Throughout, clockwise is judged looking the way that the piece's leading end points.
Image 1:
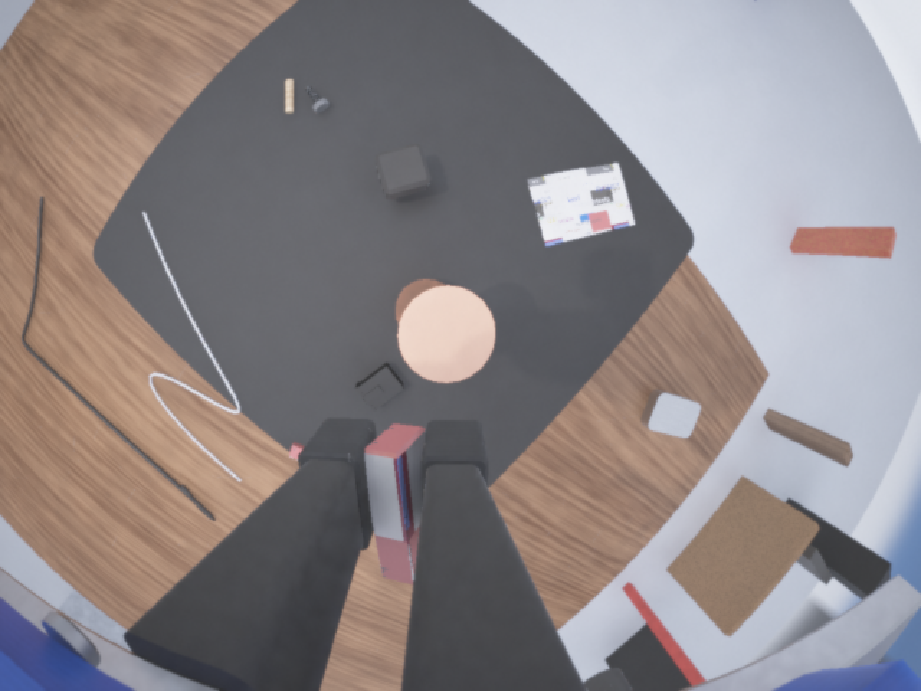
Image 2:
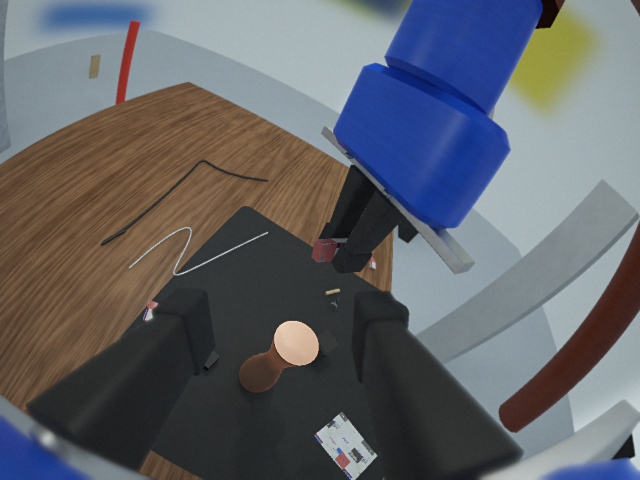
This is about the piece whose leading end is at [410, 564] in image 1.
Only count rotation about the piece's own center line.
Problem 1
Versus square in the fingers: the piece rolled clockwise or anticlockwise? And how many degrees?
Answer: 18 deg clockwise

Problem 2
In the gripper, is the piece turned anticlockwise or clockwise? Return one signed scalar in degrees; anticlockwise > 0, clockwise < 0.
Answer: -18
